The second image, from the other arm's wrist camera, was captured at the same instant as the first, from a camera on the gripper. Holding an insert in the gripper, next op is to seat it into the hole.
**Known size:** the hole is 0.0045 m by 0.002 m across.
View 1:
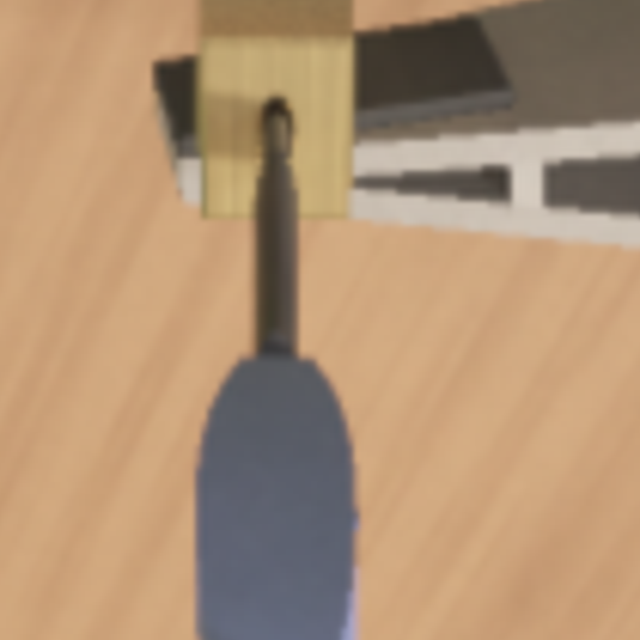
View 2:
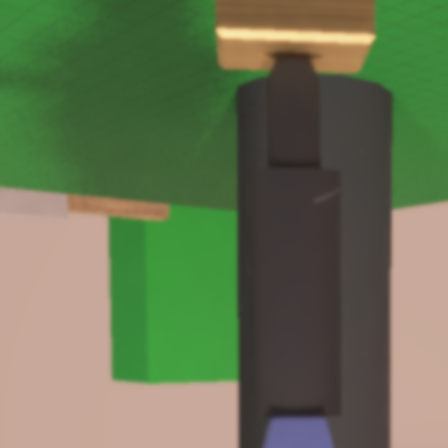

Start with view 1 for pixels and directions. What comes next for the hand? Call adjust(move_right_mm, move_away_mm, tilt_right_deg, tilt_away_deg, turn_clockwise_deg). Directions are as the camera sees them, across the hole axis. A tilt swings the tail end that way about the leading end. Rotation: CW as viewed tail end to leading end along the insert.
adjust(0.0, 0.0, 0, 0, 0)
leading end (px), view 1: (276, 135)
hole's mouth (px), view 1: (276, 132)
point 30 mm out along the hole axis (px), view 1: (276, 427)
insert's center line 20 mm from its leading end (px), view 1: (276, 323)
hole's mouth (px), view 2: (293, 56)
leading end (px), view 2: (293, 60)
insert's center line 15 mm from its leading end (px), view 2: (295, 264)
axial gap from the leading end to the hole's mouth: 0 mm
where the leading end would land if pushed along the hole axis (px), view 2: (293, 56)
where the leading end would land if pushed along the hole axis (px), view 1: (276, 132)
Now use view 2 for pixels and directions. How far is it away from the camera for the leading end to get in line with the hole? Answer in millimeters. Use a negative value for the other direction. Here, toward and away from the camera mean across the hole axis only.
0
